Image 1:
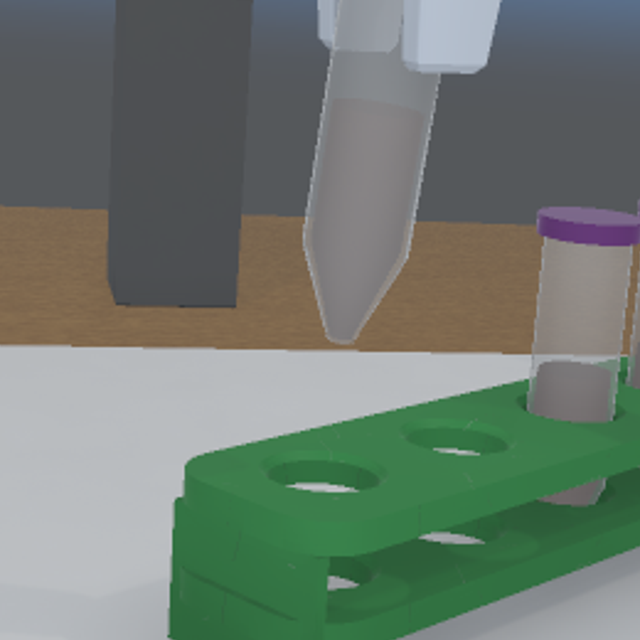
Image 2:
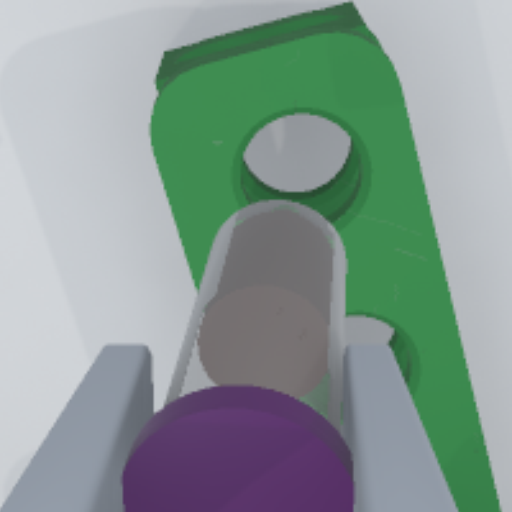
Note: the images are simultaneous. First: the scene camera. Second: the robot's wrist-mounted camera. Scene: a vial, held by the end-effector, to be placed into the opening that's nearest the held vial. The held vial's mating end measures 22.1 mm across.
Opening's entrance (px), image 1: (323, 470)
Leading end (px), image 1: (339, 340)
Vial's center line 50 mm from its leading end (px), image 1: (379, 104)
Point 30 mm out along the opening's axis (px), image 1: (333, 335)
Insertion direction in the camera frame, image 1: [-0.07, 0.97, 0.25]
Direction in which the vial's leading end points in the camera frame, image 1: [-0.16, 0.94, 0.30]
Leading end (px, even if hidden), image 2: (285, 219)
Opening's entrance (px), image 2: (301, 176)
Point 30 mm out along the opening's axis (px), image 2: (309, 224)
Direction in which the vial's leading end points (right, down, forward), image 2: [0.05, -0.38, 0.92]
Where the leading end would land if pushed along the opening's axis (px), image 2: (280, 171)
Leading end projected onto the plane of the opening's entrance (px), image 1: (330, 476)
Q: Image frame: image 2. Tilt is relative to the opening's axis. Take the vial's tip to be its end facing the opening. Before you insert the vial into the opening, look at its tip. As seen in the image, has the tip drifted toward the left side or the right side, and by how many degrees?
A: The right side, 6 degrees
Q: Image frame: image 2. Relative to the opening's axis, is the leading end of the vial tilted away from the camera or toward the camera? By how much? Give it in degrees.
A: Toward, 2°
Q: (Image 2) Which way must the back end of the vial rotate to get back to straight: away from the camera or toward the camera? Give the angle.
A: Toward the camera, 2°
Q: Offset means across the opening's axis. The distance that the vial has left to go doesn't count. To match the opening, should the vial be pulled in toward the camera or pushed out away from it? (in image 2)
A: Pushed out
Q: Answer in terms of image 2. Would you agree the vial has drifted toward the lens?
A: Yes
